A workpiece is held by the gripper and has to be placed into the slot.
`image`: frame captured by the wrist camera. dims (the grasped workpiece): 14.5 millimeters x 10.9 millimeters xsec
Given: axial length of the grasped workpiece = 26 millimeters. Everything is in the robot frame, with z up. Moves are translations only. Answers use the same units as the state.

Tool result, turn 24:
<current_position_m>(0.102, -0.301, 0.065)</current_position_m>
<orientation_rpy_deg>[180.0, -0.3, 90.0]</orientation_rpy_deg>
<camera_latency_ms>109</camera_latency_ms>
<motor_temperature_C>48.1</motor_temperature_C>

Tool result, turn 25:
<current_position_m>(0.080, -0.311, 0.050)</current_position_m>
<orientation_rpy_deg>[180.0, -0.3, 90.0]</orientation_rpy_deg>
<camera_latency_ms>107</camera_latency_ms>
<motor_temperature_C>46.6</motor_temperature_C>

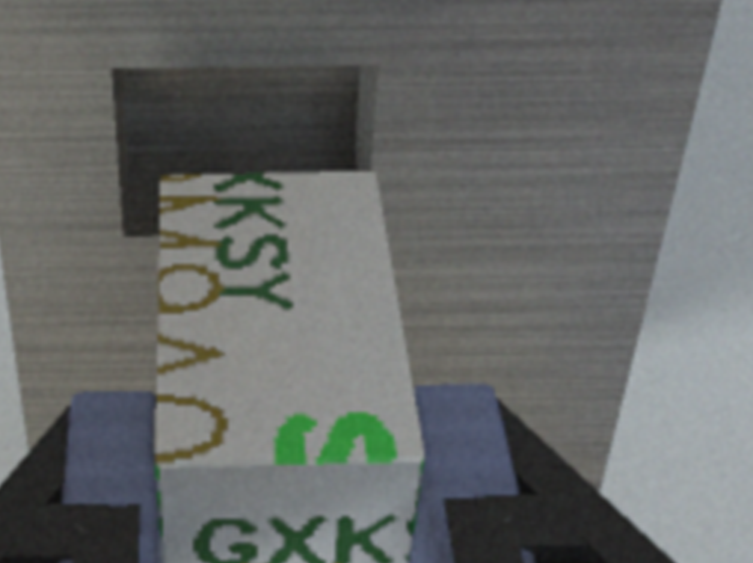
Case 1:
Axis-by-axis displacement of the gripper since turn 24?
(-0.022, -0.010, -0.015)
